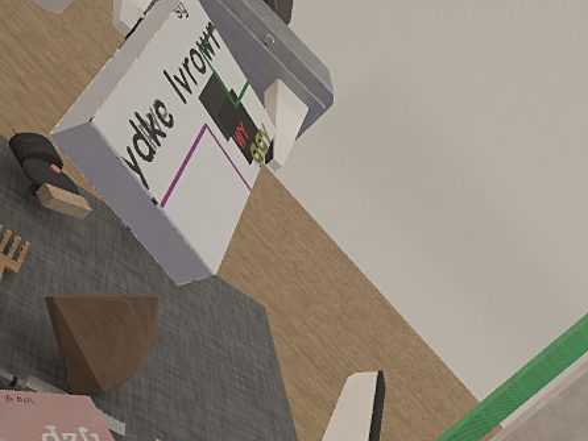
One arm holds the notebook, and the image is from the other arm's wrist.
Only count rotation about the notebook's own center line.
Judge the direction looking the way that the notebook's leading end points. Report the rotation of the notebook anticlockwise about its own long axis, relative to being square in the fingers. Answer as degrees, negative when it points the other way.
18
